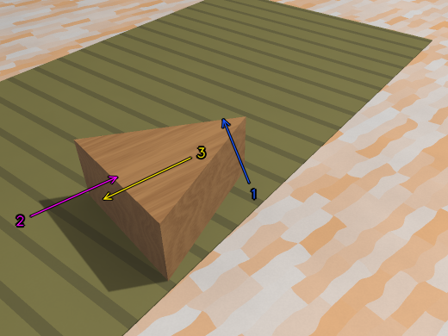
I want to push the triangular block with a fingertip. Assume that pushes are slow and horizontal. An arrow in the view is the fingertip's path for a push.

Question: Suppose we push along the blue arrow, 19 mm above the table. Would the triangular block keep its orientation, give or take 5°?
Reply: No
